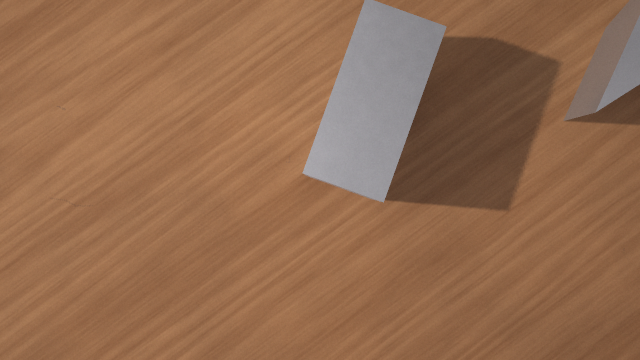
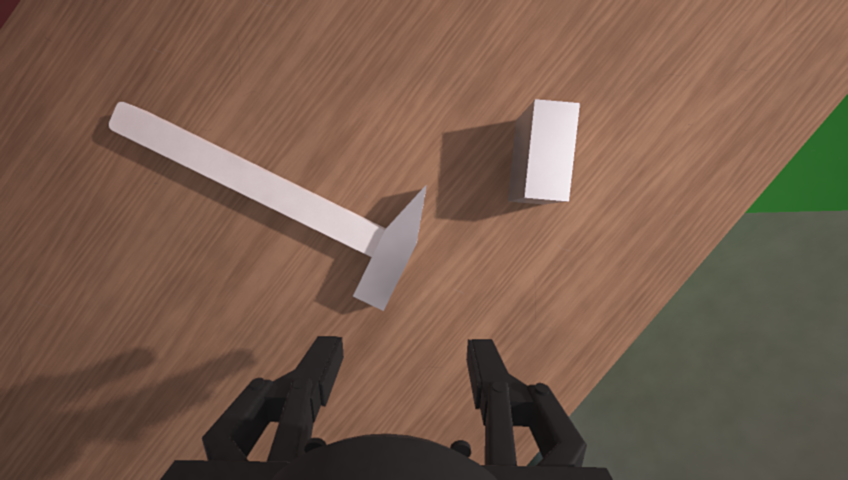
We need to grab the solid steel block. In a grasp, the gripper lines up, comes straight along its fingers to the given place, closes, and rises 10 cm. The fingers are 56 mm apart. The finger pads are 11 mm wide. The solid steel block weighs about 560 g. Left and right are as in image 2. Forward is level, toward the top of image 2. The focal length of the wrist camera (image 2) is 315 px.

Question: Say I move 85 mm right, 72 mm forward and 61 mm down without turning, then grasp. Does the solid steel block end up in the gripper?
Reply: No

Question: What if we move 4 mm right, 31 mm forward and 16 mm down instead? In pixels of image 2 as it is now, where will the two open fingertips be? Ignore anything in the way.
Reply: (359, 272) and (471, 274)

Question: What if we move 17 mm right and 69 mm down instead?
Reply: (394, 305) and (477, 307)

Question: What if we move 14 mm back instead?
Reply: (343, 377) and (466, 379)

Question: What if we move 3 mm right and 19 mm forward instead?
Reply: (350, 306) and (474, 308)
